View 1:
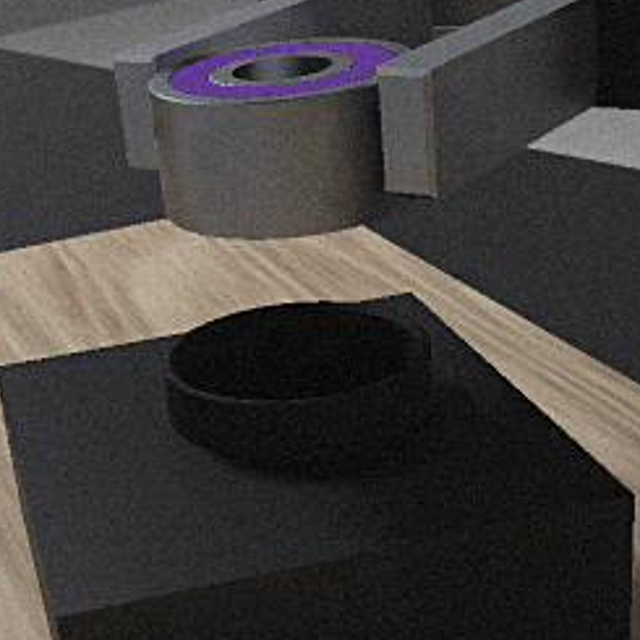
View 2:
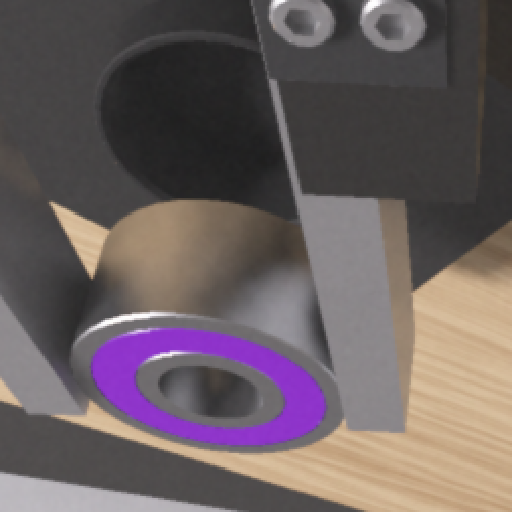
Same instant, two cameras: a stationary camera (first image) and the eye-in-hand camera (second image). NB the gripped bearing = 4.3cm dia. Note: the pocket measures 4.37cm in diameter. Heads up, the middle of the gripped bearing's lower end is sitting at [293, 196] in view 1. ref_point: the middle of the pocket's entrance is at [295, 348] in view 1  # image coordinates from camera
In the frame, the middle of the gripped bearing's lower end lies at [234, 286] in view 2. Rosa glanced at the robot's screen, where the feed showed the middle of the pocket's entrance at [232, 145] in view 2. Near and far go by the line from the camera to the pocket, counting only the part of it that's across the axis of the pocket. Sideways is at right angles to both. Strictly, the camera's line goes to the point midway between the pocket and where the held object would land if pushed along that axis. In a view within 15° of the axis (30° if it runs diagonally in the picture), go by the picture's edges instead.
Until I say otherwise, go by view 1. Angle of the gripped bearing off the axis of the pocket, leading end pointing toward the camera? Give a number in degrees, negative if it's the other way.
-1.0
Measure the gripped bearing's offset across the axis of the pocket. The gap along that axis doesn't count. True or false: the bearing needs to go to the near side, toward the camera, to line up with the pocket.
False
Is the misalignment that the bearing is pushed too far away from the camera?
No
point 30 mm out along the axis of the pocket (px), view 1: [280, 183]
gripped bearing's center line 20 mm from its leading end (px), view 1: [282, 74]
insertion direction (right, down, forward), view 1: [0.09, 0.88, 0.47]
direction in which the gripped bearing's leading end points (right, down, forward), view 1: [0.11, 0.87, 0.48]
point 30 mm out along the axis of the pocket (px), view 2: [198, 275]
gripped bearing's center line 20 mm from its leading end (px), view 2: [212, 388]
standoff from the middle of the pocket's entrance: 29.3 mm
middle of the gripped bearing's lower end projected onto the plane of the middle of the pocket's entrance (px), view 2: [263, 161]
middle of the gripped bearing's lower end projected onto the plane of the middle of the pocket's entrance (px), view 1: [307, 359]
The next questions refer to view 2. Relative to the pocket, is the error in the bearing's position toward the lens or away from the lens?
Away from the lens
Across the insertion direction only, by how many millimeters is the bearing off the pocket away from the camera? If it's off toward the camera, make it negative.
+1.5 mm
